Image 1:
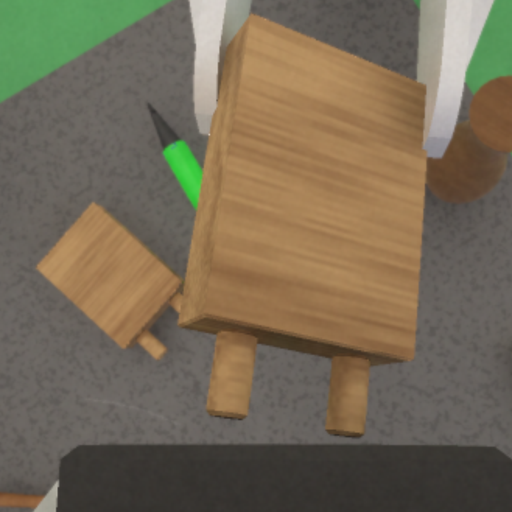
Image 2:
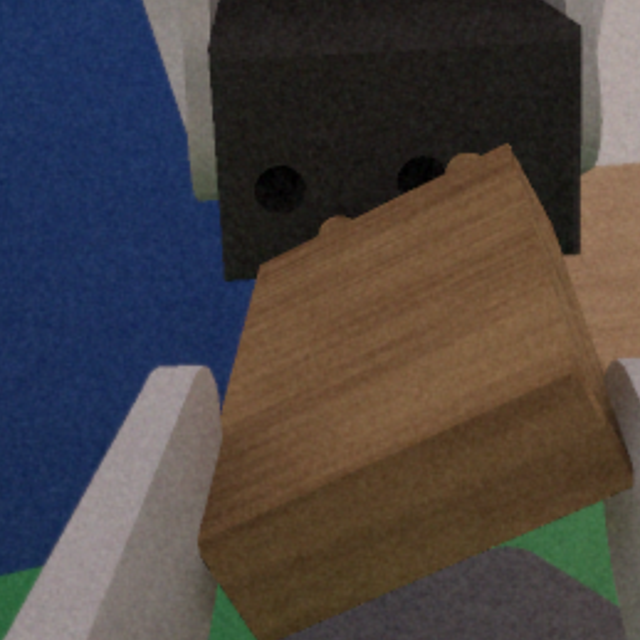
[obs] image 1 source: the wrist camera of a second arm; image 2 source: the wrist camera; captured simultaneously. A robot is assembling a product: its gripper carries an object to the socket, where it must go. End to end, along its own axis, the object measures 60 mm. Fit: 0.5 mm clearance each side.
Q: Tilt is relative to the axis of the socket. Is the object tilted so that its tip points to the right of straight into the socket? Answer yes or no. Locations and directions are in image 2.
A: yes

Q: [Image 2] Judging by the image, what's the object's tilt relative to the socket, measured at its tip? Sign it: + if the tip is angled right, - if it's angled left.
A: 7°

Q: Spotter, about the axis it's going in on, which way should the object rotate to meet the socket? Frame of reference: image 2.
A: Clockwise

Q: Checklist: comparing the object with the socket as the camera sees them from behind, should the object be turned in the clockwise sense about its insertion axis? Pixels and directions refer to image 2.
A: Yes

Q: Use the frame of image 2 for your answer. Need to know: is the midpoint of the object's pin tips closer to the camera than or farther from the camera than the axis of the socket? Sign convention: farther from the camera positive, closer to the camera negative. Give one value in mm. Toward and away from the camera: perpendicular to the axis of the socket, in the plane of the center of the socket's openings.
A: 3.7

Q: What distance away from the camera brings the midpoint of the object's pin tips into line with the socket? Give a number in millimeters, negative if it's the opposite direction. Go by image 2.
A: -3.7

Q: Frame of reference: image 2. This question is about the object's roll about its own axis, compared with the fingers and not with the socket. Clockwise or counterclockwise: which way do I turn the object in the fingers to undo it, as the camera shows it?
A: clockwise

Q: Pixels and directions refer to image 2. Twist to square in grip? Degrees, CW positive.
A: +27°

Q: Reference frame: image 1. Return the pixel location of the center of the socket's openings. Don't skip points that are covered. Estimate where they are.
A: [335, 444]

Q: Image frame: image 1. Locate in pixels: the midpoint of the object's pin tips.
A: [287, 427]

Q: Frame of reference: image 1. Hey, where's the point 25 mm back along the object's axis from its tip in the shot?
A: [306, 264]

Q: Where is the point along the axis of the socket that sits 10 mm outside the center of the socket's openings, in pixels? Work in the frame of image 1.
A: [333, 373]

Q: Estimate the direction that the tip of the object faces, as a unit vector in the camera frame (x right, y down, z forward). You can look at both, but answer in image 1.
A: [-0.13, 0.95, -0.27]

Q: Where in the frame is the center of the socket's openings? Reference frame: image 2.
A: [351, 185]

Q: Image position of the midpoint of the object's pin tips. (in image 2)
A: [403, 203]

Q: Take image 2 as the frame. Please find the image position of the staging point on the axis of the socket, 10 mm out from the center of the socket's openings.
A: [358, 212]

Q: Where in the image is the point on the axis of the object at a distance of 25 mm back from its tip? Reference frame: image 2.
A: [405, 294]

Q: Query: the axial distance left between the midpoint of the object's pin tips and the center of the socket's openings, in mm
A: 2.5

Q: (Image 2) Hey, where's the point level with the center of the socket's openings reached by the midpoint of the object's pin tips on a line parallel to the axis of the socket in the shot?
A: [401, 196]

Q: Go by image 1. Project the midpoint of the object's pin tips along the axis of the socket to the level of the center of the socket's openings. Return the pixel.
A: [287, 444]
